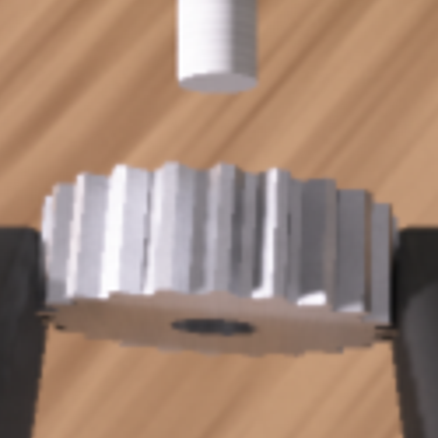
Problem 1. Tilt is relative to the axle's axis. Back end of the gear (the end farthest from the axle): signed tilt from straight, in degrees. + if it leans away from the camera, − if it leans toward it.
-5°
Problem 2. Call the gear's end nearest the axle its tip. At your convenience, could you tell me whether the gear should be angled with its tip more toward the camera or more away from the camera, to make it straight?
Toward
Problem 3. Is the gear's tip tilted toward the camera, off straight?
No.
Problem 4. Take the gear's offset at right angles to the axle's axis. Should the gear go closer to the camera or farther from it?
Closer
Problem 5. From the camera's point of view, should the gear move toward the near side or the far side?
Toward the near side.
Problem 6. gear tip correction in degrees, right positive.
-3
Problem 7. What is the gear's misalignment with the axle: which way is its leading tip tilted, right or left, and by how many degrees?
Right, 3 degrees
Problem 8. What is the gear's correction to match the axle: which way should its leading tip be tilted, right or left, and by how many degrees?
Left, 3 degrees
